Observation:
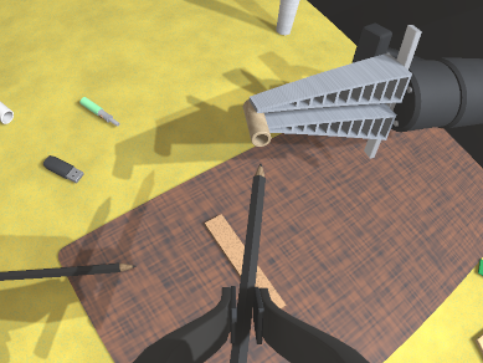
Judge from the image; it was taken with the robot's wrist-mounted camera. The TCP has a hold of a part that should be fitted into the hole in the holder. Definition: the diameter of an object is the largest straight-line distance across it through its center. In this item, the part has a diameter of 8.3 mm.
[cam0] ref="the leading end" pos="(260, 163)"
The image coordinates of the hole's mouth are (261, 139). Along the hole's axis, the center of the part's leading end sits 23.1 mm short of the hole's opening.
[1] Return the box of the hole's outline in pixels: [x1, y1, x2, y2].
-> [254, 134, 268, 144]
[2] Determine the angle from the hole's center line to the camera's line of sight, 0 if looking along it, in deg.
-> 43°
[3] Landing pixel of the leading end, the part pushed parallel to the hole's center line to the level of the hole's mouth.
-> (254, 138)
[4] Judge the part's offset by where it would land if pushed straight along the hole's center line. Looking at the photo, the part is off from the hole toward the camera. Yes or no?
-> Yes
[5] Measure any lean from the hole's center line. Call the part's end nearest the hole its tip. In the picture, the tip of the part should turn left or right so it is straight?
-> left
